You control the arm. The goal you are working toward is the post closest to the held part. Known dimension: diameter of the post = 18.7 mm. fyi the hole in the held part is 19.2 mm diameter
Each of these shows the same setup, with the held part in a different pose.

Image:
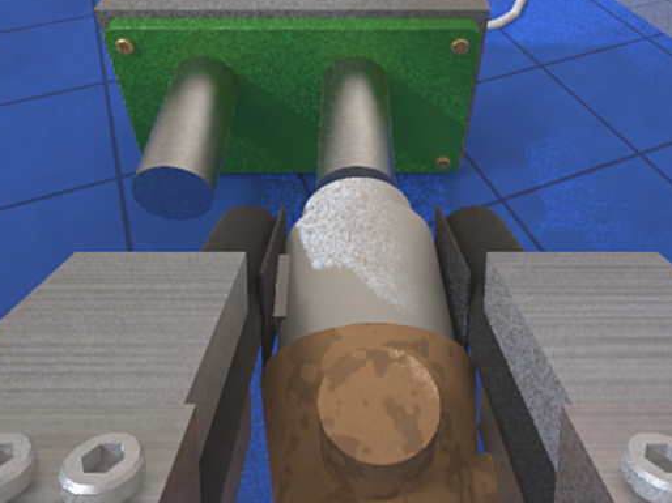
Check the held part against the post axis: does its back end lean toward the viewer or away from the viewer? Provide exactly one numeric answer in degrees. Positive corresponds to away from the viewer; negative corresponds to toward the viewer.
-6.5
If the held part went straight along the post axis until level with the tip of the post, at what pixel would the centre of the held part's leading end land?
(356, 184)

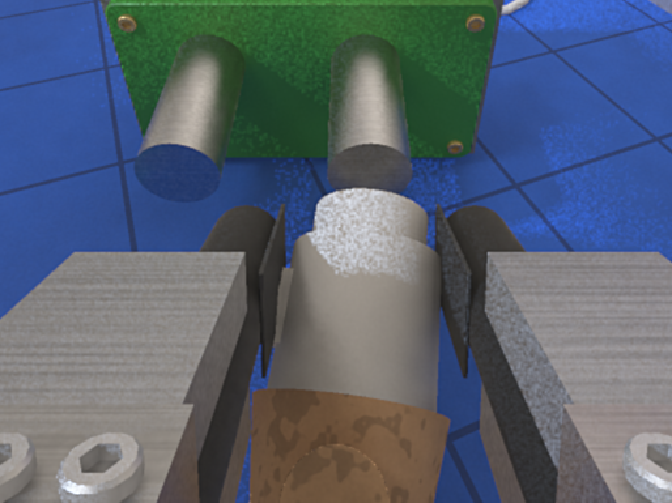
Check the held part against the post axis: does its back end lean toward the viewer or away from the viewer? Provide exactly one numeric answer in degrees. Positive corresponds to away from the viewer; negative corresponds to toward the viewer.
+15.1
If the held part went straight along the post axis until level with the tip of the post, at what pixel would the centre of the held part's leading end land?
(370, 180)

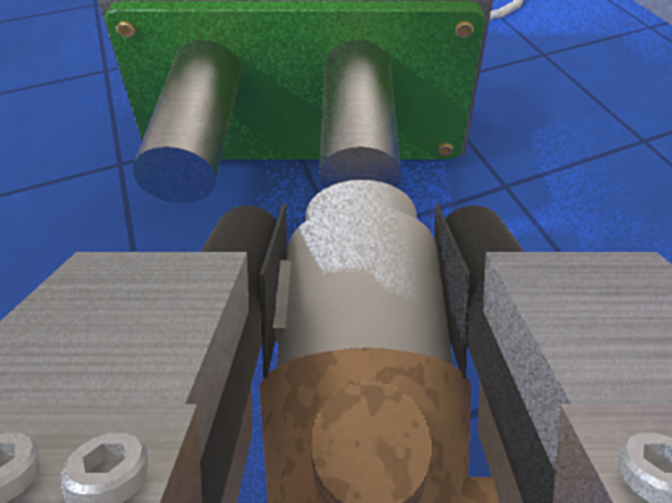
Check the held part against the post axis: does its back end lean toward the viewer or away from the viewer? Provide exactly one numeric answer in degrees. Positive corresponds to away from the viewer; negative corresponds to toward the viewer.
0.0
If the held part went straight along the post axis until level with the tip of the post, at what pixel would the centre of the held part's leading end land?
(360, 176)

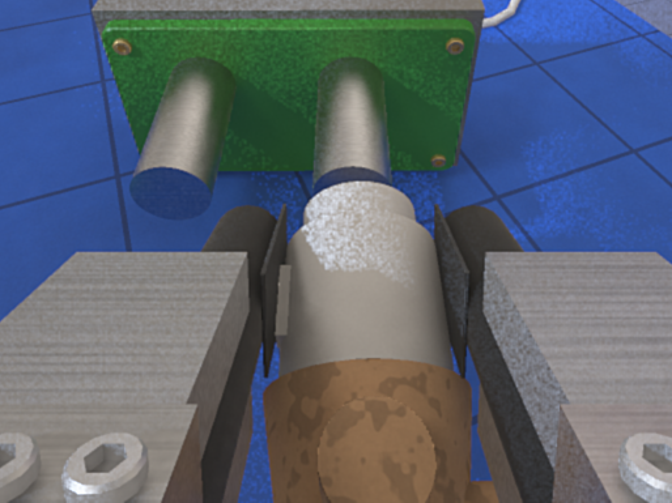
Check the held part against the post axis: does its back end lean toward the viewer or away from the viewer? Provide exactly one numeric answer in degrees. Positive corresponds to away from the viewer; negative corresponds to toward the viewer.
+2.4
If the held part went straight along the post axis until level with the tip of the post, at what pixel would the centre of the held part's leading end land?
(358, 177)

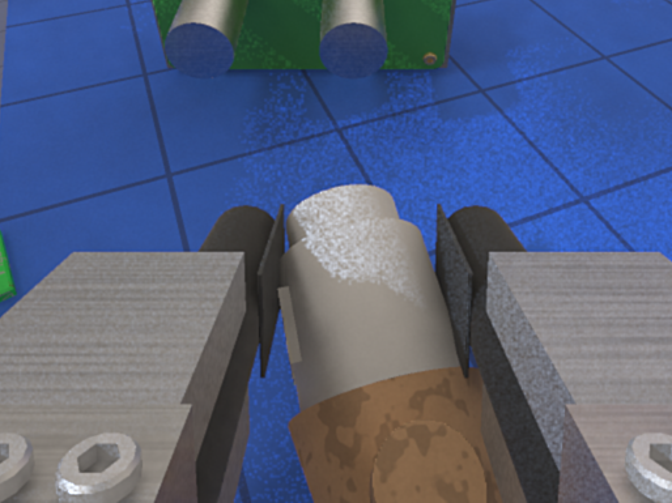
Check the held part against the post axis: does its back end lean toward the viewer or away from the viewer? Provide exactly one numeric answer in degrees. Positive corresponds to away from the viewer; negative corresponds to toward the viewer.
+10.7
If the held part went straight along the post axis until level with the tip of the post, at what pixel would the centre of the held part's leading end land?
(341, 66)

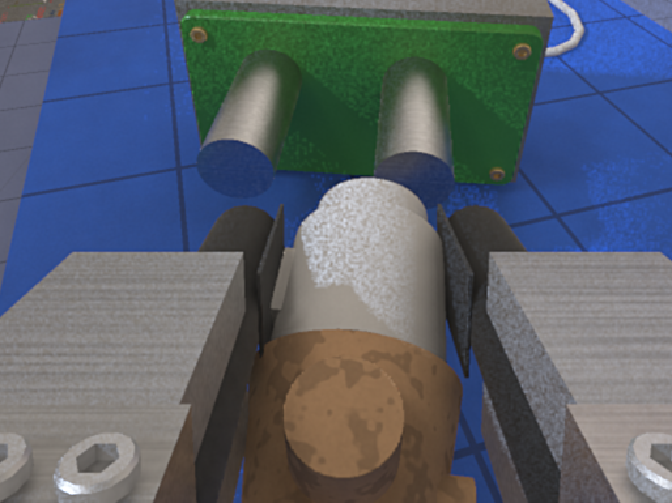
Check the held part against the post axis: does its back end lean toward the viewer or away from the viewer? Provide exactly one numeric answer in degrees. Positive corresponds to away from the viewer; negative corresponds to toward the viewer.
+0.3
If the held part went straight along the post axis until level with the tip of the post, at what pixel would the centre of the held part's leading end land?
(376, 175)
